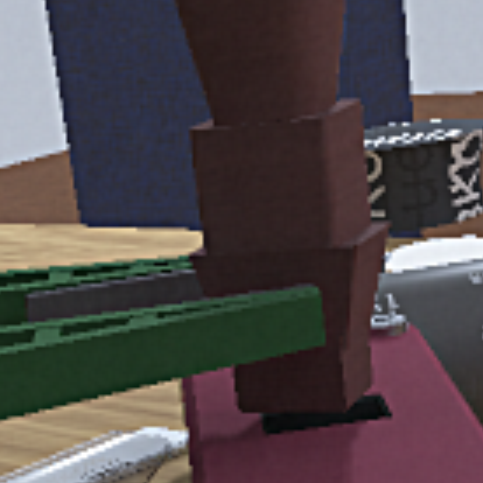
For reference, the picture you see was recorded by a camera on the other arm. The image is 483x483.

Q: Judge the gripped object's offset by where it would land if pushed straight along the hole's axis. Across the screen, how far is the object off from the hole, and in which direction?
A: 2 mm to the left

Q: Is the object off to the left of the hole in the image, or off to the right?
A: It's off to the left.

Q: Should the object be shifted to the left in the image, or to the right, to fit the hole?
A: It should be shifted to the right.
